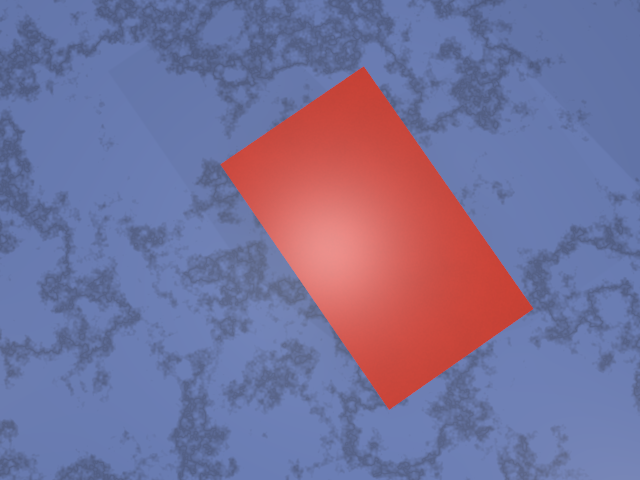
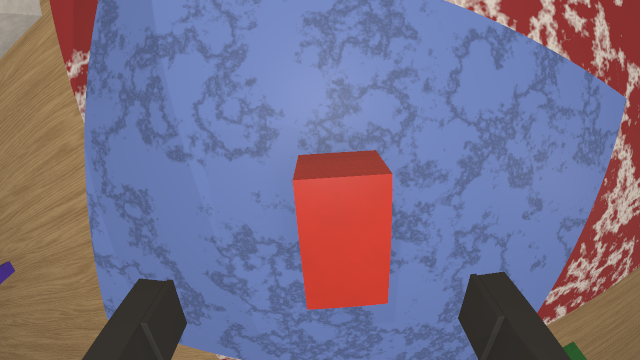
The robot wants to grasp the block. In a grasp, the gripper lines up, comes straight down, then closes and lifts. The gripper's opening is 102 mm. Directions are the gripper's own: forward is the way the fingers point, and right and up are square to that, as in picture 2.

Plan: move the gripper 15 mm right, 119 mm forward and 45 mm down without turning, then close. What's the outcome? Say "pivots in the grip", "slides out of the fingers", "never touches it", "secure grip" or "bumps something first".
secure grip

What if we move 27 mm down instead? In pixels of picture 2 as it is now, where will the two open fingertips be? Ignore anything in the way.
(198, 351) and (447, 346)

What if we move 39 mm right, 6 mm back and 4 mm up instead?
(285, 311) and (556, 282)

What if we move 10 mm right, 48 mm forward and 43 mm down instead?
(247, 305) and (432, 299)

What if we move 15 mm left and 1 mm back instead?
(146, 299) and (427, 303)

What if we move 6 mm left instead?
(166, 300) and (449, 298)

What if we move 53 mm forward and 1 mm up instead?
(217, 232) and (423, 228)

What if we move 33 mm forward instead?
(206, 255) and (436, 250)
